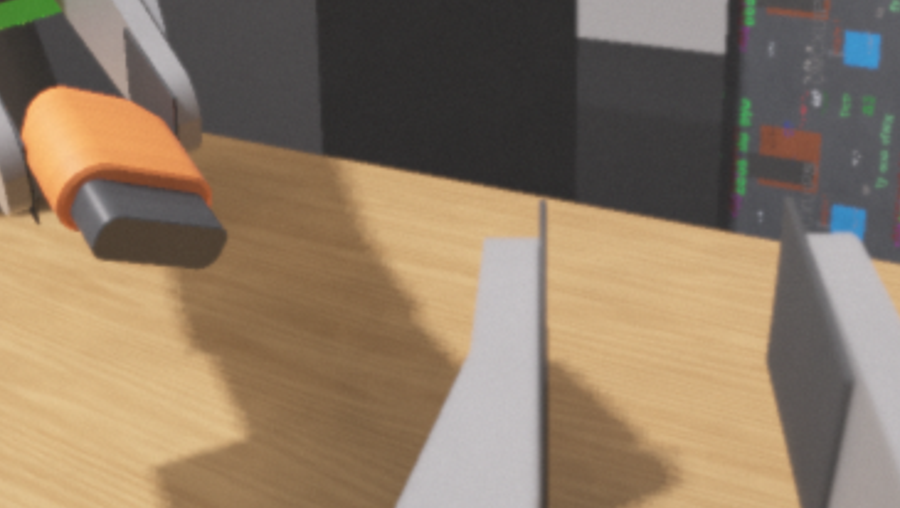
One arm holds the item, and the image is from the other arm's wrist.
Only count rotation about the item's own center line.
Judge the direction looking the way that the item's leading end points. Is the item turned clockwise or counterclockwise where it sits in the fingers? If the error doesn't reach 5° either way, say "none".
Counterclockwise
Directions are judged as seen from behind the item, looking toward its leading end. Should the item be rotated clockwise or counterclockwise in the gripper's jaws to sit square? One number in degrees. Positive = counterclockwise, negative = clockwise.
-31
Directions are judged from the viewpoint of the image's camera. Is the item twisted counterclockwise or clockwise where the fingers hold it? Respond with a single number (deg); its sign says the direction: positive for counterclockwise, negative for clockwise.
-31
